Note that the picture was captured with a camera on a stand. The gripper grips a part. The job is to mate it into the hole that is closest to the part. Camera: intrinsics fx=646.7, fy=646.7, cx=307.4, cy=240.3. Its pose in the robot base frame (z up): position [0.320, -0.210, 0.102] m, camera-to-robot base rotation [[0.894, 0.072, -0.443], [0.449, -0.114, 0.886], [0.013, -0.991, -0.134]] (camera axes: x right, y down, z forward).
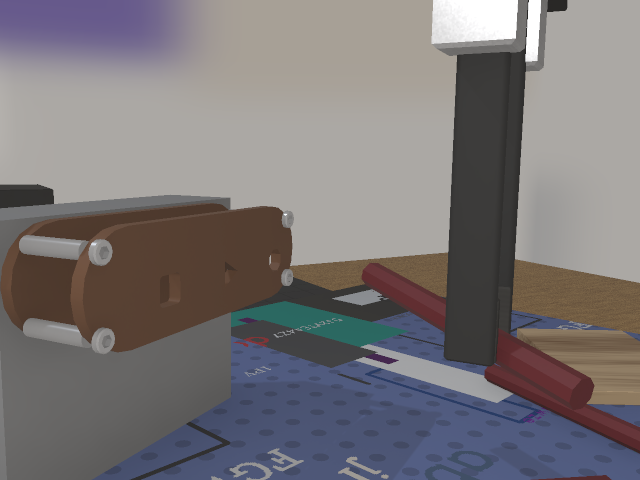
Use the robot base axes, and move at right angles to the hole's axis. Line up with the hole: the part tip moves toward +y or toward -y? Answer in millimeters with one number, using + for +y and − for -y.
3
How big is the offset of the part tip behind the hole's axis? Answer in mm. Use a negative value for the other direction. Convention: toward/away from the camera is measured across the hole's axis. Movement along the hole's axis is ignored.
-3
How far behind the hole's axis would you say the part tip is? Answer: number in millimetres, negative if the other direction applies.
-3
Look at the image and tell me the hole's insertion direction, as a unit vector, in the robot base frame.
[-1.00, 0.00, 0.00]
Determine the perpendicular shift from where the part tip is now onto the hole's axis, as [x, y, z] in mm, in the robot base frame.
[0.0, 3.0, 0.9]
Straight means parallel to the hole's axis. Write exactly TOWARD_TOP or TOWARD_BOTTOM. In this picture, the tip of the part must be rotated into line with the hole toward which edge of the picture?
TOWARD_BOTTOM
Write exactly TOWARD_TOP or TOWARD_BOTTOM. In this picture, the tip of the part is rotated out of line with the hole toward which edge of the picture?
TOWARD_TOP
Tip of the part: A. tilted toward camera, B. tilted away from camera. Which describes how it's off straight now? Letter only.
B
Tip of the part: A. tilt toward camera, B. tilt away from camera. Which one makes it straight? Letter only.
A
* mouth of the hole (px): (275,260)
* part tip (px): (371,273)
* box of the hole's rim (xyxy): [269, 248, 280, 271]
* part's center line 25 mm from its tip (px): (418,300)
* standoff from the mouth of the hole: 39 mm
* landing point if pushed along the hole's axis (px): (271,263)
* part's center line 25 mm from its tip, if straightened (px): (444,281)
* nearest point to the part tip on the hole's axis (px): (374,269)
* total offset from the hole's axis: 3 mm
